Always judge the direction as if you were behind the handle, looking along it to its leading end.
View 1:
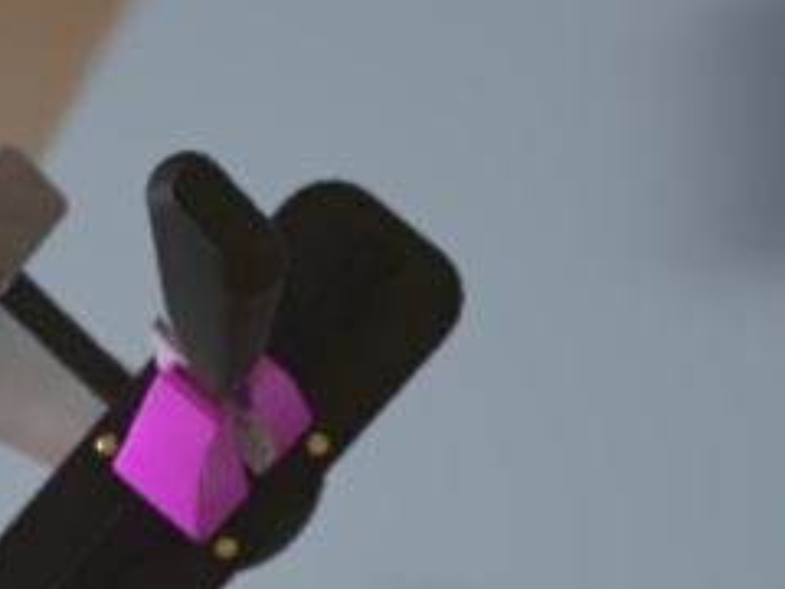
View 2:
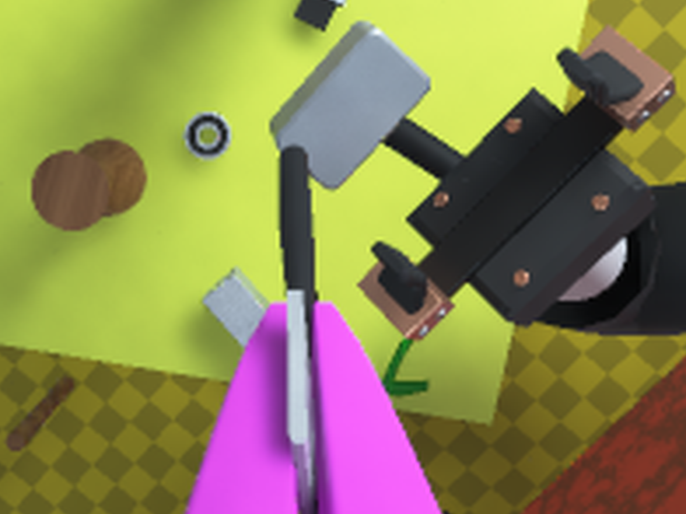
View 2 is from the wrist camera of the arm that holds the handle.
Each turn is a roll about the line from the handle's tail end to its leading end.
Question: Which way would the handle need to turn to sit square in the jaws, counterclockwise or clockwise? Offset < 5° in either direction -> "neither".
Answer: Clockwise

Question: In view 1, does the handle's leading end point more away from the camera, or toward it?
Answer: Toward

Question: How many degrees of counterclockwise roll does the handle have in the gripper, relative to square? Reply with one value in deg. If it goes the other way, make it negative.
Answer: 7
